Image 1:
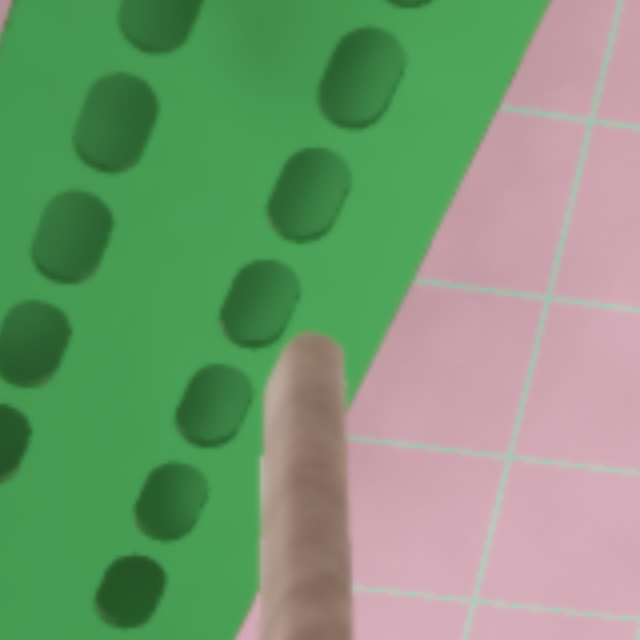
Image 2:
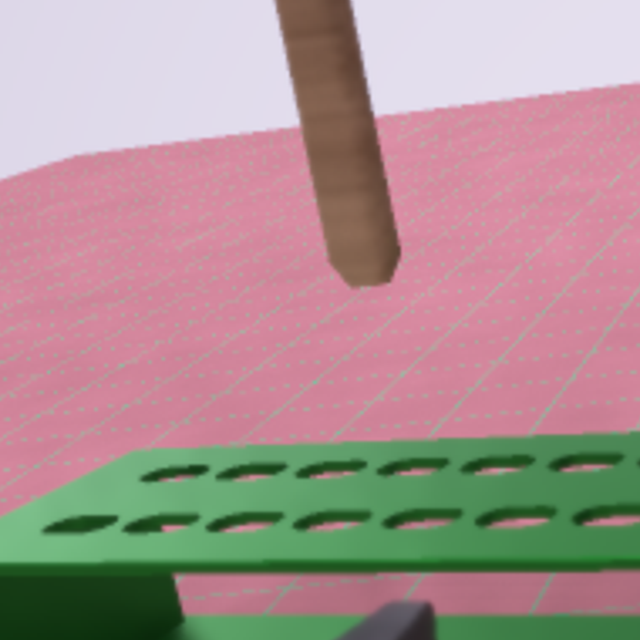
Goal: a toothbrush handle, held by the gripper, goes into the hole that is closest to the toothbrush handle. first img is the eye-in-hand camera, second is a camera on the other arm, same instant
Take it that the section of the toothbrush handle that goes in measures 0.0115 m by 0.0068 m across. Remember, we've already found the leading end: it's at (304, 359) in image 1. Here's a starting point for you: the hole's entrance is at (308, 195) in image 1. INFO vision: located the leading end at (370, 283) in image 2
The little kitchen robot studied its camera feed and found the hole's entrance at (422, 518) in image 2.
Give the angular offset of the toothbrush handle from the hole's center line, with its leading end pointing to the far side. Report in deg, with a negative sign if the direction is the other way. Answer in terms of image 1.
0.2

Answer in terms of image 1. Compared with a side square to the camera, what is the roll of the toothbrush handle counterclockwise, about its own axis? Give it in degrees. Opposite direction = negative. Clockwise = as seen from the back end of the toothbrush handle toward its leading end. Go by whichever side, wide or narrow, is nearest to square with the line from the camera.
-22.3

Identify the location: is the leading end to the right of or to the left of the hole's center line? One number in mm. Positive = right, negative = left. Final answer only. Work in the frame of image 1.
-1
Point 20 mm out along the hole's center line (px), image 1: (309, 273)
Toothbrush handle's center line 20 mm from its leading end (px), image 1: (304, 460)
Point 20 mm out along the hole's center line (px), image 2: (397, 397)
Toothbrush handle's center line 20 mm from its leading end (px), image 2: (344, 154)
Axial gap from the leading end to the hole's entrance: 38 mm
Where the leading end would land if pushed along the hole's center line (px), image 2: (419, 517)
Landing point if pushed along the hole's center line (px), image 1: (303, 200)

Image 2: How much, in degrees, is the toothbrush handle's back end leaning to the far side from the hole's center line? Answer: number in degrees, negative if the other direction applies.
0.0
